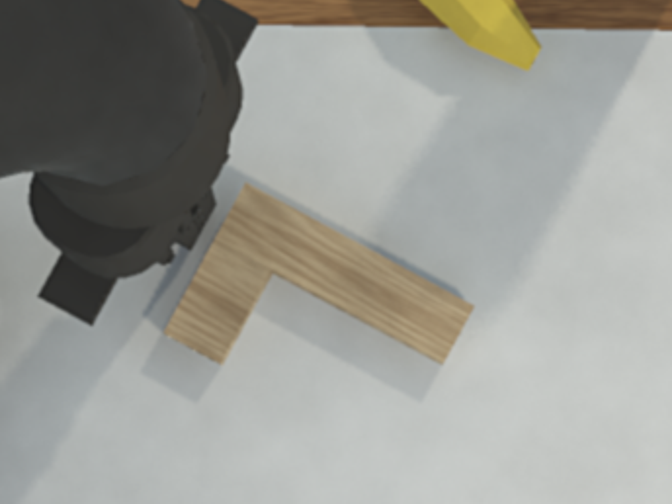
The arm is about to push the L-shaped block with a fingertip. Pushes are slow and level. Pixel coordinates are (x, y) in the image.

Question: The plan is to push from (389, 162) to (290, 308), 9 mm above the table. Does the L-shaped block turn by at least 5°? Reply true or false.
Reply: false

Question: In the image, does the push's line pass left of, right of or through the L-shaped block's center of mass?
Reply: Through it

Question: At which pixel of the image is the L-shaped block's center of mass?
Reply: (308, 282)

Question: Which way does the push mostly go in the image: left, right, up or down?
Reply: down
